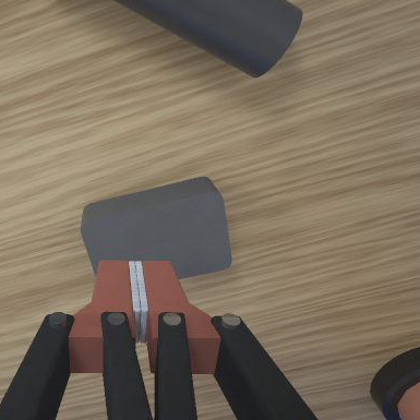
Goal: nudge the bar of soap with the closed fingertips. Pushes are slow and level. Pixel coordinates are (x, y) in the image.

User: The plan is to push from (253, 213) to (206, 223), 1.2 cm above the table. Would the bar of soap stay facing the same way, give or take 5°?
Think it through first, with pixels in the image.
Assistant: In the image, it goes mostly left.
The center of mass is at (155, 236).
The push's line passes through the center of mass.
Pushing left, through the center of mass, slides it with almost no turn.
Answer: Yes.
